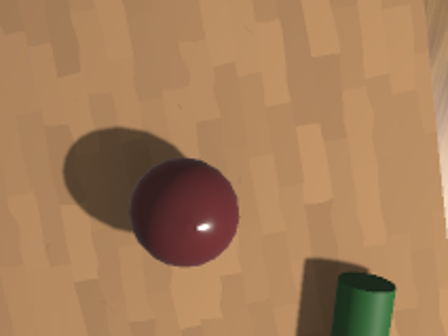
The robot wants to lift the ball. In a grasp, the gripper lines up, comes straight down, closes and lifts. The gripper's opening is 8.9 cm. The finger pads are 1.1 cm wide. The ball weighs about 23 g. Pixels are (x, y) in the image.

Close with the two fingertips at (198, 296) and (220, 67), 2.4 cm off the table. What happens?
It's held firmly, and lifts cleanly.
